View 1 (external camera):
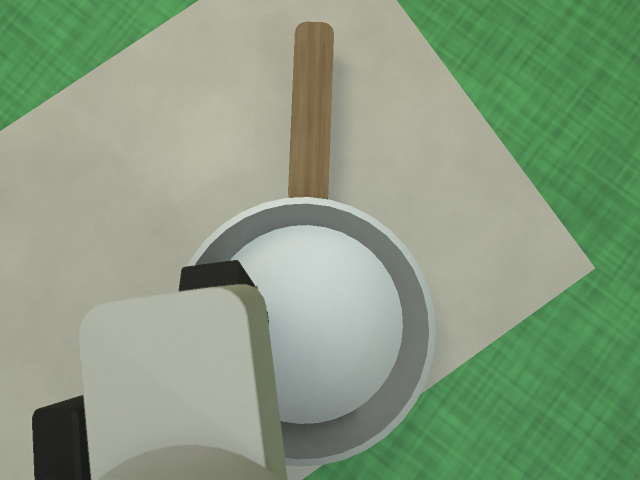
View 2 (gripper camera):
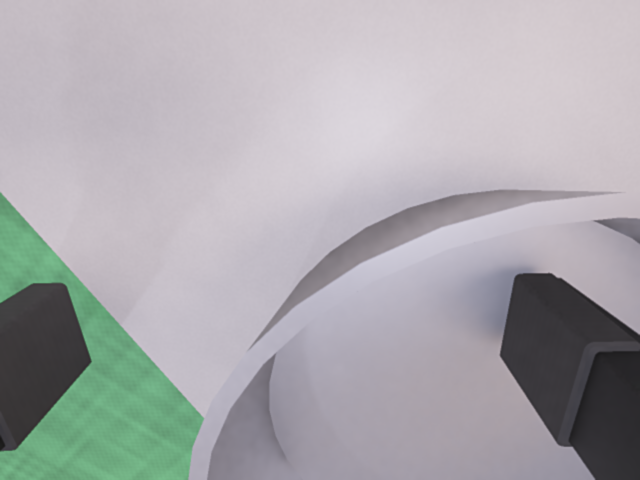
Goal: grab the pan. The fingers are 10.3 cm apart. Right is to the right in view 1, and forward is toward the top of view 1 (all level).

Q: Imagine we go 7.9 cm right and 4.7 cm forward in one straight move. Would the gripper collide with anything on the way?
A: Yes
